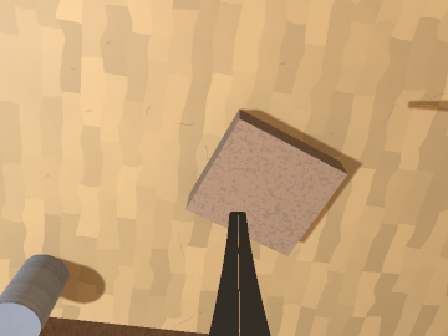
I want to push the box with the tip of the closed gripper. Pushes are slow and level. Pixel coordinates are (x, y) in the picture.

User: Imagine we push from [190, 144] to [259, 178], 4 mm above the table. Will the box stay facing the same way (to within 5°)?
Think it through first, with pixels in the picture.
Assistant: In the picture, it goes mostly right.
The center of mass is at [264, 184]. Projected to the push's height, it's at [263, 180].
The push's line passes through the center of mass.
Pushing right, through the center of mass, slides it with almost no turn.
Answer: Yes.
